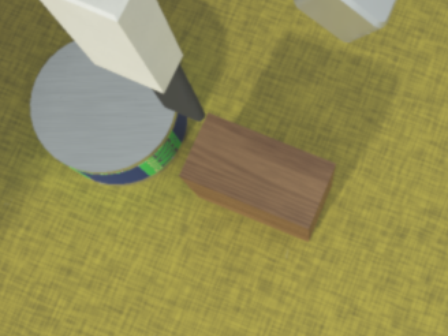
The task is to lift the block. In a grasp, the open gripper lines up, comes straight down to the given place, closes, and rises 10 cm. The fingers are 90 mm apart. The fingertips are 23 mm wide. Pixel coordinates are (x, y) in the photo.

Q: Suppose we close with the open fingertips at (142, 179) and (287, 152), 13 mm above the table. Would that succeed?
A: No.
